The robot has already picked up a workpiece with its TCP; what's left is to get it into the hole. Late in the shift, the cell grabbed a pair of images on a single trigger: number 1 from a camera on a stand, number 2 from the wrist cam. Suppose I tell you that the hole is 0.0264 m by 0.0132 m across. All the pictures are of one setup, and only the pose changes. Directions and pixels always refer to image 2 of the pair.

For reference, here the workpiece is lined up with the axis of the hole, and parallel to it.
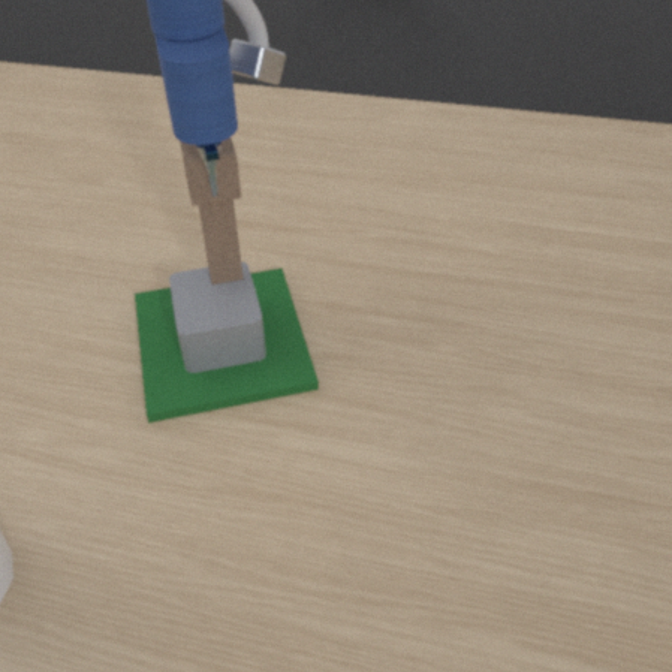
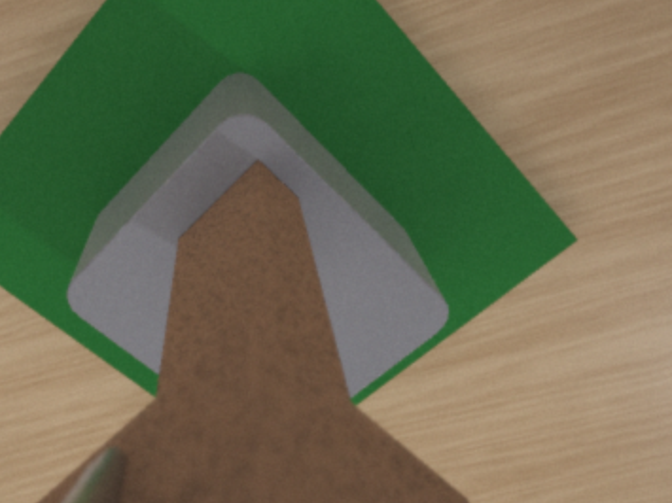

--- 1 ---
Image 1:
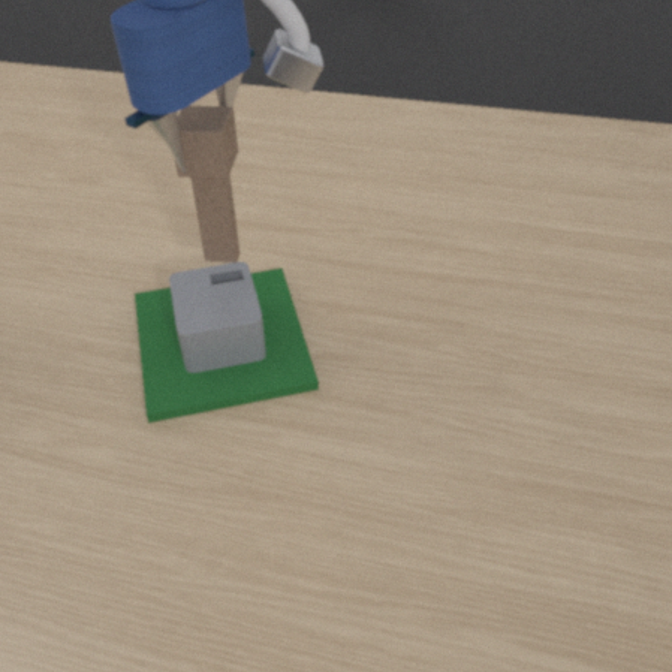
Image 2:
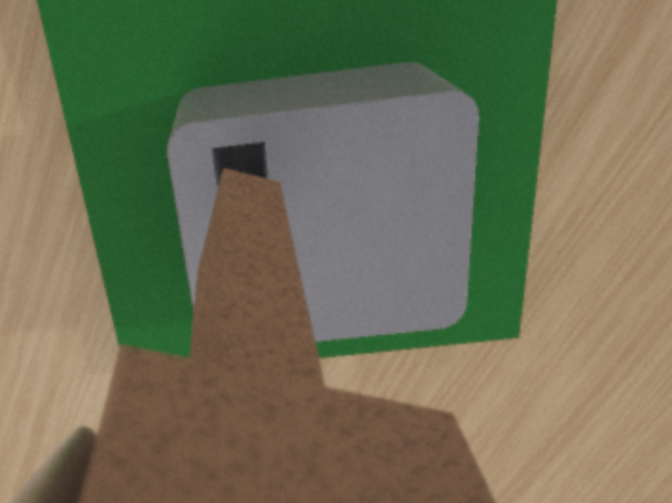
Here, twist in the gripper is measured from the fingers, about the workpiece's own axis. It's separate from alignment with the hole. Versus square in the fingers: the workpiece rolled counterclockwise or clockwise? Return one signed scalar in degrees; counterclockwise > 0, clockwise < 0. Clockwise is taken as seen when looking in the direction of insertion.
30
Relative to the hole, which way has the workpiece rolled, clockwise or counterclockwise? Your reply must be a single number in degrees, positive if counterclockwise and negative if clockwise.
-21
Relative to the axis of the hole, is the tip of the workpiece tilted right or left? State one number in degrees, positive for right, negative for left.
0
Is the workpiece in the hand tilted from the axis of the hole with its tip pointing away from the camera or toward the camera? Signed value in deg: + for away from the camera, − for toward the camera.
0
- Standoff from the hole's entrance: 20 mm

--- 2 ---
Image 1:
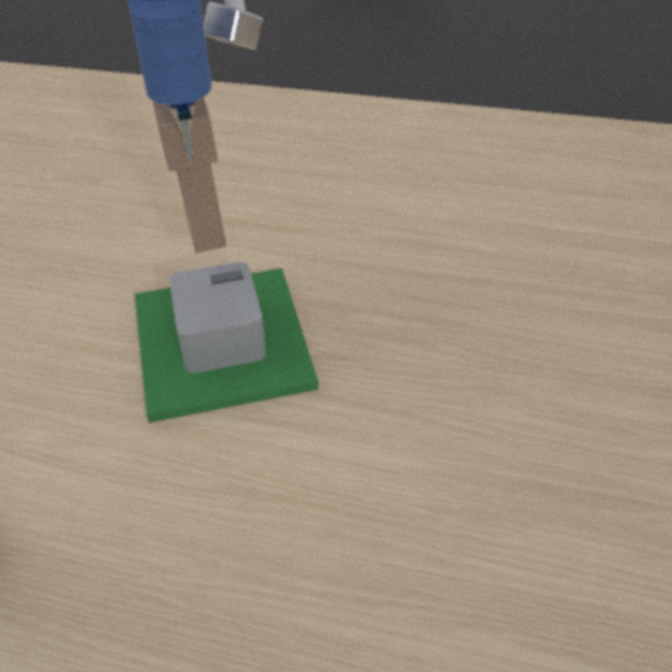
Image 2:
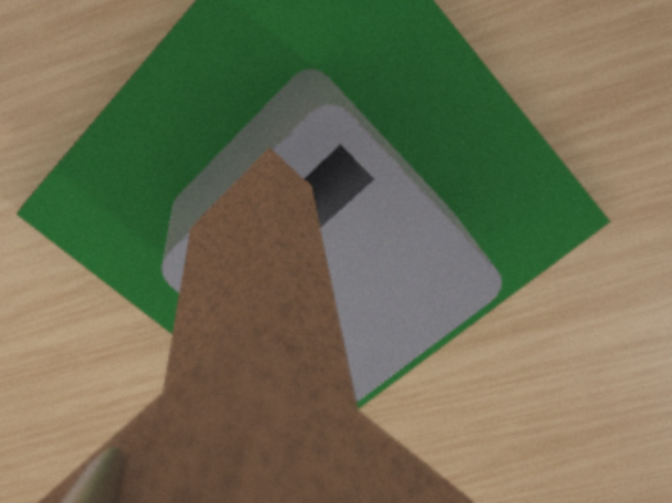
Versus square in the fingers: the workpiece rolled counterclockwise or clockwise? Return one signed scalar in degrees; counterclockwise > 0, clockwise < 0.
1
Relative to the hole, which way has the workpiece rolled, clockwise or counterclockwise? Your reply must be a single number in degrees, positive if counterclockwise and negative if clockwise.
1
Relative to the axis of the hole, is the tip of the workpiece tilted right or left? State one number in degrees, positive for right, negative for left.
2
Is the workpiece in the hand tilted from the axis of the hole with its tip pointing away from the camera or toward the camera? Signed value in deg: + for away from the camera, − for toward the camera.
-1
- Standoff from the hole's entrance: 21 mm

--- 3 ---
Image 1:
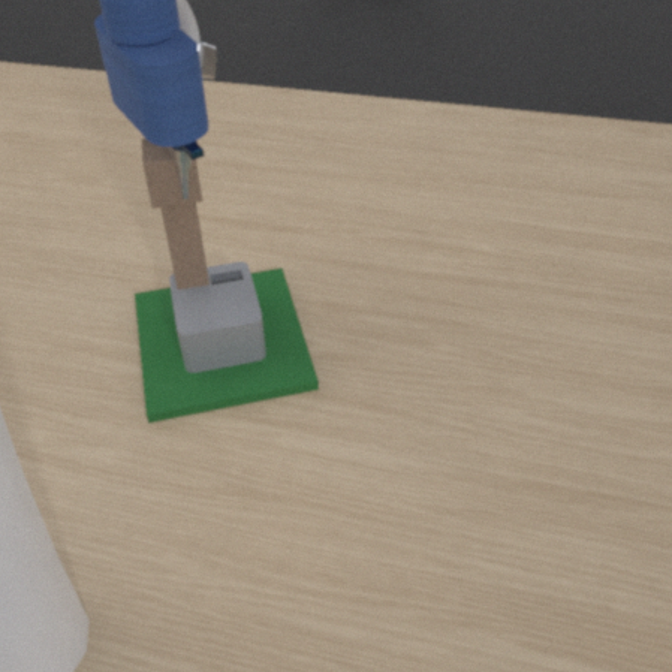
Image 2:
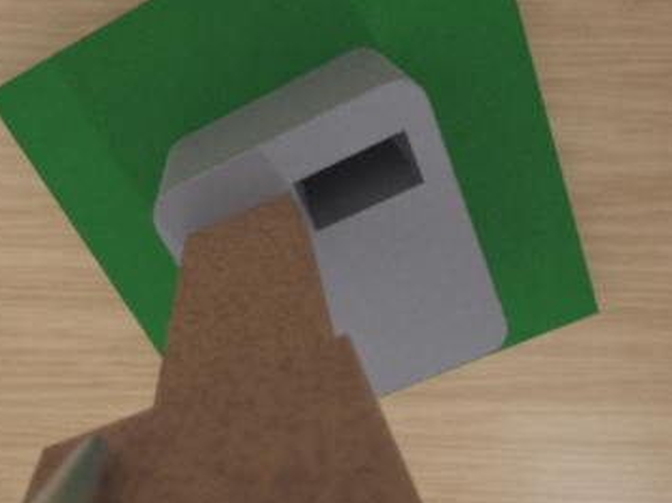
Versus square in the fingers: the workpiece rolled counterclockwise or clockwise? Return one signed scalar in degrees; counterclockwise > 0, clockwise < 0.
-21
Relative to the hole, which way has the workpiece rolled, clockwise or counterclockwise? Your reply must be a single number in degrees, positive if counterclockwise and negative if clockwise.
-2
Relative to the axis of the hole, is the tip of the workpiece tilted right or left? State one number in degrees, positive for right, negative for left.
0
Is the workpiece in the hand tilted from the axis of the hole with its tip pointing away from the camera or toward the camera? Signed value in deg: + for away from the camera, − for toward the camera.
2
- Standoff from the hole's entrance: 1 mm
